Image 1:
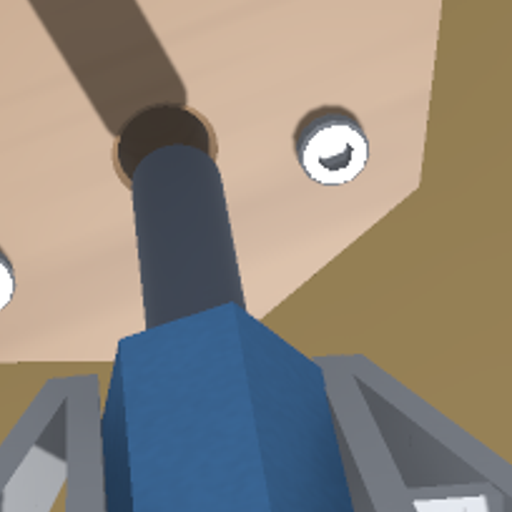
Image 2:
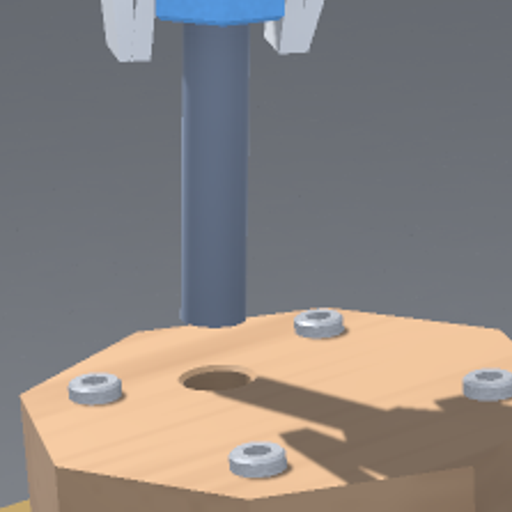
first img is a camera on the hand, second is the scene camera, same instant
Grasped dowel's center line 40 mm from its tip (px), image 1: [220, 486]
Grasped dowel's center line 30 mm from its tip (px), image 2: [216, 18]
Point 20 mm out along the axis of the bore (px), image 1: [205, 273]
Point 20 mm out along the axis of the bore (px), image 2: [204, 184]
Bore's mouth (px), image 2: [217, 377]
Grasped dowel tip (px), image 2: [213, 318]
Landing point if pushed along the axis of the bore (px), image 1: [164, 151]
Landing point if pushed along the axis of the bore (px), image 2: [217, 377]
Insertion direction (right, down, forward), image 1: [-0.09, -0.46, 0.88]
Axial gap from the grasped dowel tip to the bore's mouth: 6.3 mm
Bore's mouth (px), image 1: [165, 151]
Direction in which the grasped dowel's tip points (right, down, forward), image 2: [-0.03, 0.95, 0.31]
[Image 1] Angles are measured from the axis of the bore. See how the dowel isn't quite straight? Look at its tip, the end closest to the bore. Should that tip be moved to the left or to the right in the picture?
Left
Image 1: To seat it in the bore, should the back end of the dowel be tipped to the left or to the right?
right
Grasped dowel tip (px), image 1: [176, 186]
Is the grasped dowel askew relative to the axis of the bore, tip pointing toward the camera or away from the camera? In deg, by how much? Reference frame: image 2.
Toward, 1.3 deg
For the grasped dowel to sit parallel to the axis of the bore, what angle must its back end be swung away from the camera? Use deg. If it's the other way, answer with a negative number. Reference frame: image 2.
-1.3
